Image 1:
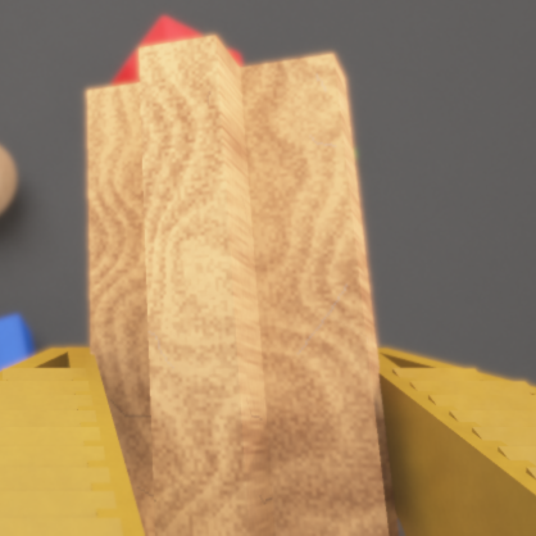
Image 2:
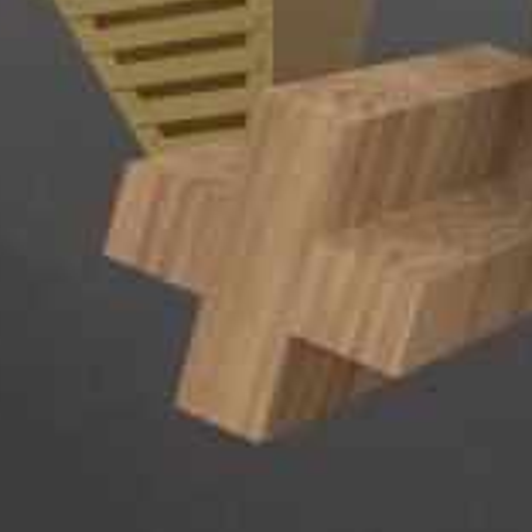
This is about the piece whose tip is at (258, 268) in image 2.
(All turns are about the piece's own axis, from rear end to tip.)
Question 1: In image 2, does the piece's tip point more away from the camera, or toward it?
Toward
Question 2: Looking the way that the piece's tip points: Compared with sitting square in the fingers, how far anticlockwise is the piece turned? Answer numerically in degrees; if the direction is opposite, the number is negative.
+26
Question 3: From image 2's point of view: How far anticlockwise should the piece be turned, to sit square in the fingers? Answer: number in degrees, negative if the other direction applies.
+26
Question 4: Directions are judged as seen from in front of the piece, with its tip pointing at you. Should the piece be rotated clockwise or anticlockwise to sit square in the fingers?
Anticlockwise
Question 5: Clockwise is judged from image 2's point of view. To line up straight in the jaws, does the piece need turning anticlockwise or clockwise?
Anticlockwise
